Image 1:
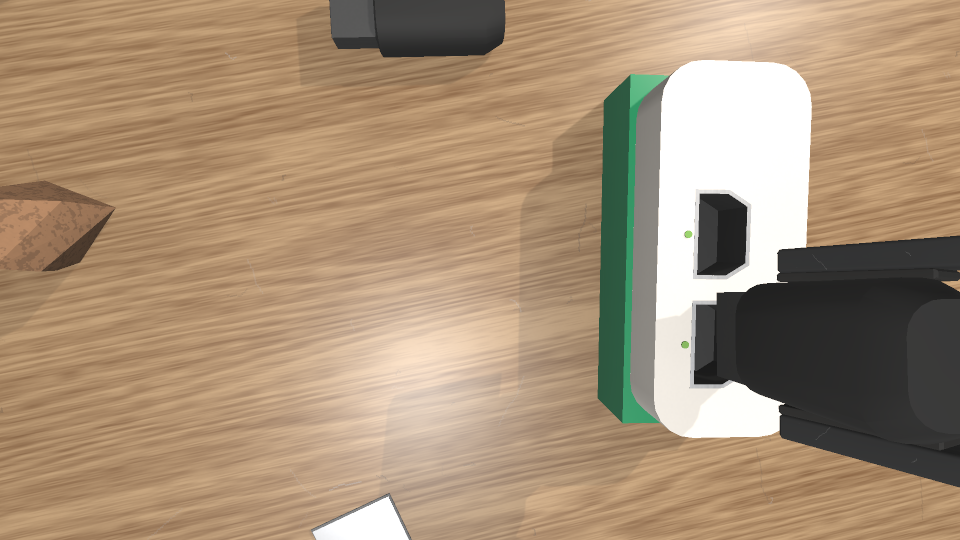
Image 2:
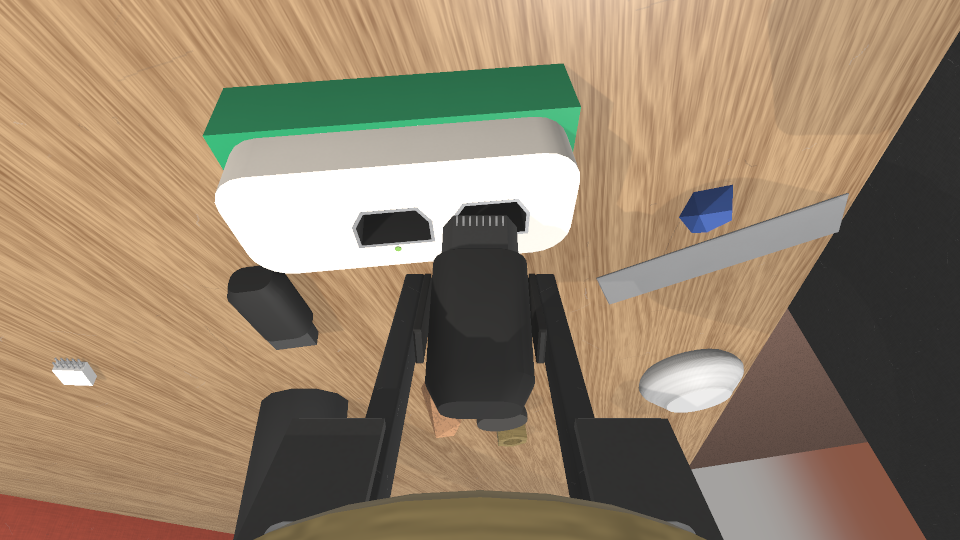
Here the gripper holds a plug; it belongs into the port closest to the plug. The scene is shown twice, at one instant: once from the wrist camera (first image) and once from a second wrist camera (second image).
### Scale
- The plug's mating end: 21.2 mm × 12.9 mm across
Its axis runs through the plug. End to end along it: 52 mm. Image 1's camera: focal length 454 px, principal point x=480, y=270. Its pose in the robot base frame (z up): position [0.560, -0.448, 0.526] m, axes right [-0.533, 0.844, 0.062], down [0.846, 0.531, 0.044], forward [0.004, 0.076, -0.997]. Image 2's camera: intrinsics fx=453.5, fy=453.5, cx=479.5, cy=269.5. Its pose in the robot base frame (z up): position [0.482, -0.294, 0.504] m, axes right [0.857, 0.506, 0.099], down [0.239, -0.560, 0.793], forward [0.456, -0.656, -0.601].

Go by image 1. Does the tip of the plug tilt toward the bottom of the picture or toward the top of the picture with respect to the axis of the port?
Down
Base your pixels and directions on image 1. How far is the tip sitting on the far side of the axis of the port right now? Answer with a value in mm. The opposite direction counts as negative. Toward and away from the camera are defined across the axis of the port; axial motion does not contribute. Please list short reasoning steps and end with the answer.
Image 1: tip at x=741, y=334, port at x=718, y=344
Image 2: tip at x=479, y=229, port at x=490, y=219
Let g be the gap along the axis, d the offset away from image 1's camera, and s the offset downward in image 1
s ≈ -4.3 mm
In image 1 it looks 4.0 mm out along the axis: 0.55 g + 0.84 d + 0.02 s = 4.0
In image 2 it looks 2.2 mm out along the axis: 0.73 g - 0.63 d + 0.27 s = 2.2
Solving: g = 5.6 mm, d = 1.2 mm
=> 1.2
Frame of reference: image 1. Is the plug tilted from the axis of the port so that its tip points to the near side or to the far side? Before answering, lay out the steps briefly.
Tip at x=741, y=334
50 mm back along its center line: x=938, y=363
If it were straight, that would be at x=959, y=397
The difference has a component of 28.0 px to the near side
At about 6.3 px/mm, that's 28.0 / 6.3 = 4.4 mm
Its back end leans asin(4.4 / 50) = 5° that way, so its tip points to the far side
=> Far side
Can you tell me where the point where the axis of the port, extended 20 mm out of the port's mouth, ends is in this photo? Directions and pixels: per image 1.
x=771, y=363
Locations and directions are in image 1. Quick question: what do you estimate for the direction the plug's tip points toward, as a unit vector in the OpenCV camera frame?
[0.00, 0.06, 1.00]
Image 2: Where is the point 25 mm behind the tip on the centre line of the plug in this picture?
x=479, y=304
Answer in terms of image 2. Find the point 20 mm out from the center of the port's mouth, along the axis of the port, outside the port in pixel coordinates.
x=499, y=272
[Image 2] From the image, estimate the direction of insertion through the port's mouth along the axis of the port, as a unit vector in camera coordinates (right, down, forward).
[-0.10, -0.79, 0.60]
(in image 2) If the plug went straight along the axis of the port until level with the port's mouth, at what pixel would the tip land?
x=478, y=215
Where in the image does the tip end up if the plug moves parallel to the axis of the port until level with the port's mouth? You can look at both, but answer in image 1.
x=727, y=330
